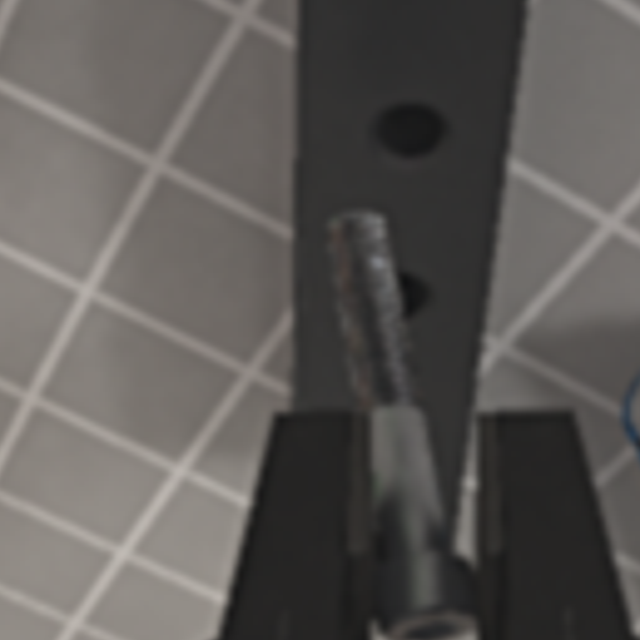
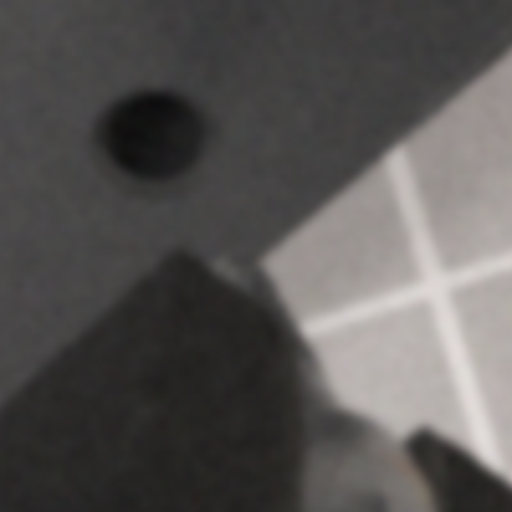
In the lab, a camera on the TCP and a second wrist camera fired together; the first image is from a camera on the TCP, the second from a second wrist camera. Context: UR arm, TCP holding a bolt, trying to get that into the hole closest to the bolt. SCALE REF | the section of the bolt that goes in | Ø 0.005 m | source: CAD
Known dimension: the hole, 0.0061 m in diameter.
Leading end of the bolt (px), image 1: (356, 227)
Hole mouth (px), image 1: (410, 136)
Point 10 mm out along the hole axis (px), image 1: (409, 202)
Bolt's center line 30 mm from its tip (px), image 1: (416, 551)
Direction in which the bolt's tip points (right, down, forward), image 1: [-0.17, -0.89, 0.43]
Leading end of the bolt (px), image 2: (233, 298)
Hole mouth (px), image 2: (155, 144)
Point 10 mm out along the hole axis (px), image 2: (163, 234)
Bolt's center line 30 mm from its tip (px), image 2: (320, 479)
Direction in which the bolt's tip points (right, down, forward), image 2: [-0.14, -0.33, 0.93]
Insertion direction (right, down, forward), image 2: [-0.08, -0.61, 0.79]
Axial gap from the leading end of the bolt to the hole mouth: 12.7 mm
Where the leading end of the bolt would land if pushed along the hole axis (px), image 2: (219, 180)
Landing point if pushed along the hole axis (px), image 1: (360, 142)
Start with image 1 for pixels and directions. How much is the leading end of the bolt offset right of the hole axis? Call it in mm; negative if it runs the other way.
-4.5
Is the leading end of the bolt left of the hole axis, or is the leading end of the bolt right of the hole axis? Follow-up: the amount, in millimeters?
Left, 4.5 mm
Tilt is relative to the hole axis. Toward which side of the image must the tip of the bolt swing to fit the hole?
Right
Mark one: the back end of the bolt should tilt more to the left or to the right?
left
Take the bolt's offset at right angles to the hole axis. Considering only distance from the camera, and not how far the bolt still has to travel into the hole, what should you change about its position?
Move it closer to the camera
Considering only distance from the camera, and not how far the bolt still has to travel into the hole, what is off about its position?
It is too far from the camera
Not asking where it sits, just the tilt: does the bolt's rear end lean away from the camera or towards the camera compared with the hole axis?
Away
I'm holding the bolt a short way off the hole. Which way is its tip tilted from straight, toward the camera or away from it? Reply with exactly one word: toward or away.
toward
